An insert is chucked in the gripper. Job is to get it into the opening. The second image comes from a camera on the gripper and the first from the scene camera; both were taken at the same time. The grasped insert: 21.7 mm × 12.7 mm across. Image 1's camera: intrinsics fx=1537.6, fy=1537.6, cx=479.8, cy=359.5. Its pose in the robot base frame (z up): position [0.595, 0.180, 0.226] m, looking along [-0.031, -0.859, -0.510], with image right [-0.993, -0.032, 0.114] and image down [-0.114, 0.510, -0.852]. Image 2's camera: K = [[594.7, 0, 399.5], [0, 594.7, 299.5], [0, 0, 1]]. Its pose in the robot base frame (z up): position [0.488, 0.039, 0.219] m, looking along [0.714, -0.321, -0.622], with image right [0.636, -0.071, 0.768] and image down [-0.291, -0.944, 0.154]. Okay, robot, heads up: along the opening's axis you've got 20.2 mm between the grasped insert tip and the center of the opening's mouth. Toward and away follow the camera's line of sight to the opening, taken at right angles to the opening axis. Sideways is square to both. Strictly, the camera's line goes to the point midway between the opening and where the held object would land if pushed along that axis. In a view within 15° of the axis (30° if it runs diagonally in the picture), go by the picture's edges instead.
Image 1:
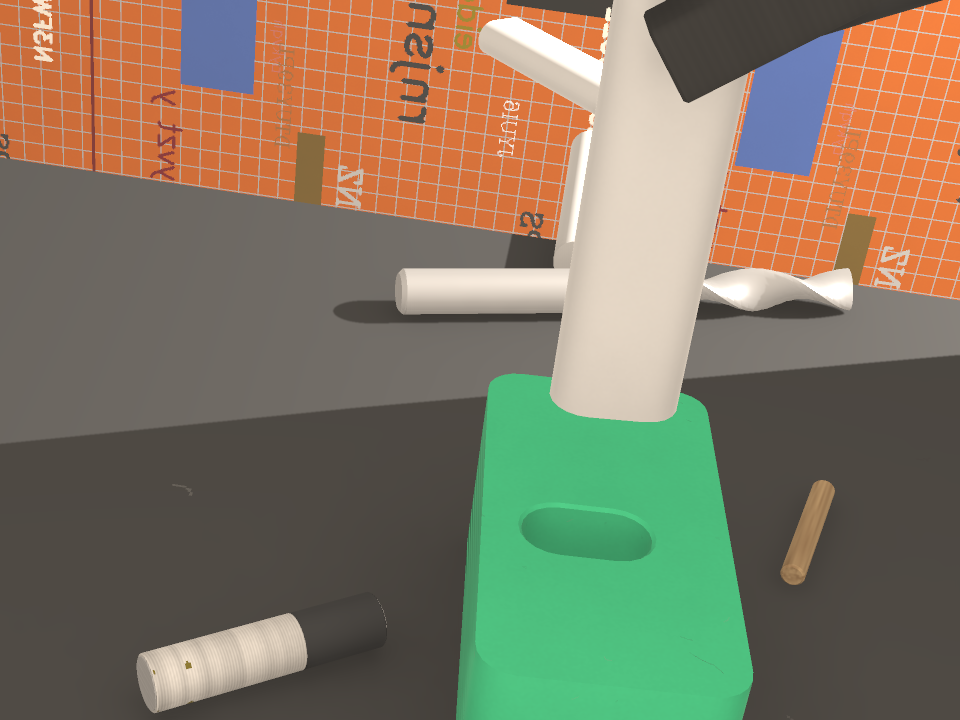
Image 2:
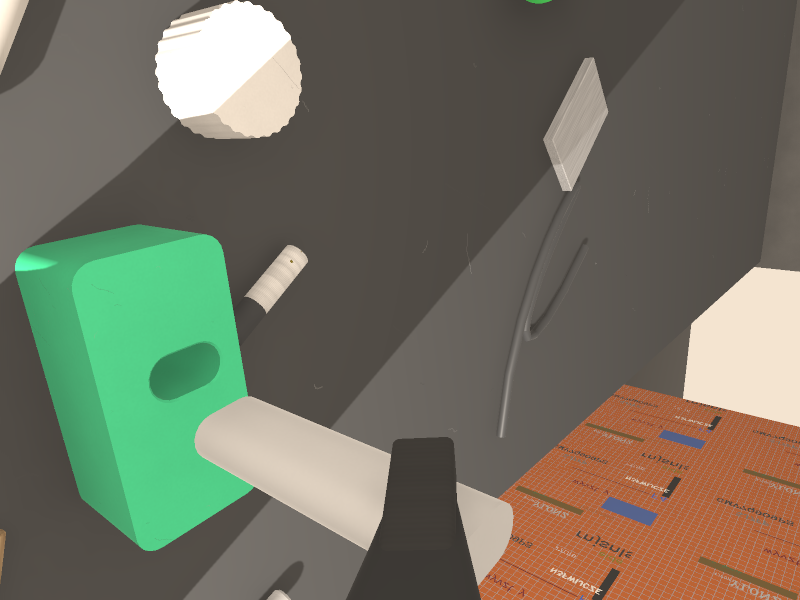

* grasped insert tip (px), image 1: (613, 399)
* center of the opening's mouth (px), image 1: (587, 531)
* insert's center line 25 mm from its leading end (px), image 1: (637, 268)
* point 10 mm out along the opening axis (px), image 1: (596, 483)
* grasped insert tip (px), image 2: (230, 426)
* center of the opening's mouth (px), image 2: (187, 371)
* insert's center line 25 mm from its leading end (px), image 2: (290, 456)
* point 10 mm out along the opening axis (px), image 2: (207, 379)
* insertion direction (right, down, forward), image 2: [-0.77, -0.15, 0.62]
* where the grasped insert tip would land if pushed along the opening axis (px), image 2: (189, 407)
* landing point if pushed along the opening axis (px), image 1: (595, 495)

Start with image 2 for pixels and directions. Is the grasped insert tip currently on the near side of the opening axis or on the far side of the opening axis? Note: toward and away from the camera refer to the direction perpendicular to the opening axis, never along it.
far side

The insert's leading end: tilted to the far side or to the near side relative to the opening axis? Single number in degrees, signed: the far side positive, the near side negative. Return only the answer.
0

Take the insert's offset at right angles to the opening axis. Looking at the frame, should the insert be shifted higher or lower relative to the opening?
Higher

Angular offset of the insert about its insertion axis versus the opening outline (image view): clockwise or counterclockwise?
counterclockwise

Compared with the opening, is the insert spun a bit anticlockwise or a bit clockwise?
anticlockwise
